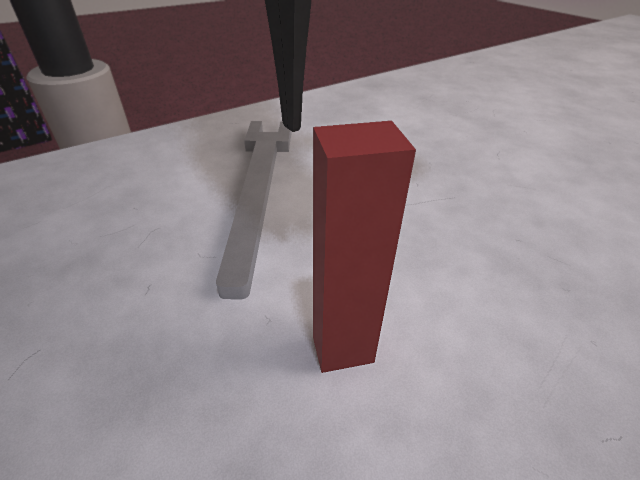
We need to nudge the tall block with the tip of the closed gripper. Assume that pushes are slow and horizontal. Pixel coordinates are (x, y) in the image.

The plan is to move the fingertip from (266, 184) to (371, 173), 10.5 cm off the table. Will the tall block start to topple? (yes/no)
yes
